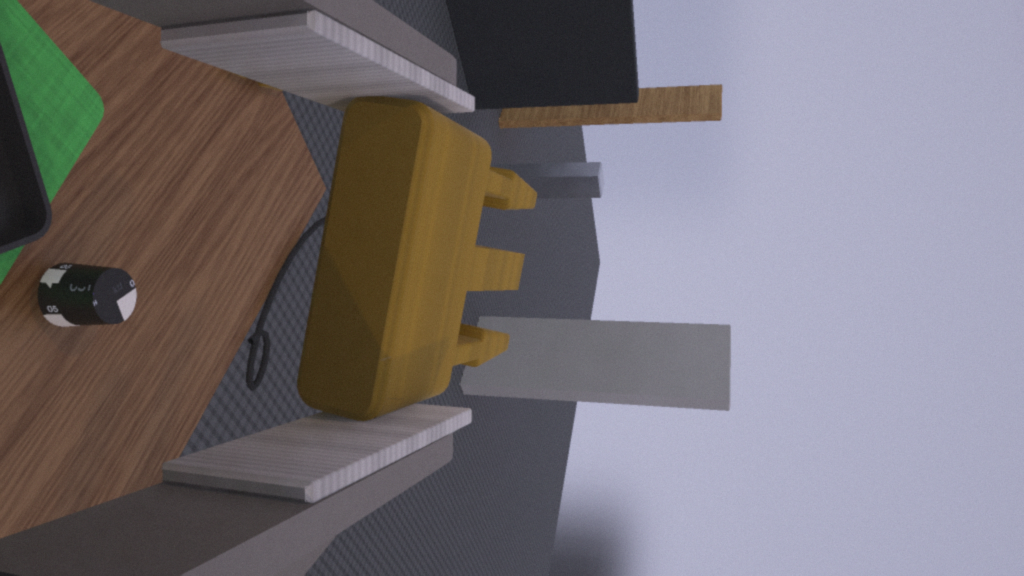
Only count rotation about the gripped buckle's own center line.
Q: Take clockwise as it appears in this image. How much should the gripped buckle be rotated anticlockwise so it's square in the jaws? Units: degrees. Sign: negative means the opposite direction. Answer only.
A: 10

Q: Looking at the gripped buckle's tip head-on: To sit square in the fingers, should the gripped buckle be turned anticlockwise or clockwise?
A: Clockwise

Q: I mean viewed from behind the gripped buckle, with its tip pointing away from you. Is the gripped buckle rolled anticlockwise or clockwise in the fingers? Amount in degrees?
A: Clockwise, 10 degrees

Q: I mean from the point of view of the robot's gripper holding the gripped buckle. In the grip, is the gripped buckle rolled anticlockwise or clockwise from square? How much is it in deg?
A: Clockwise, 10 degrees
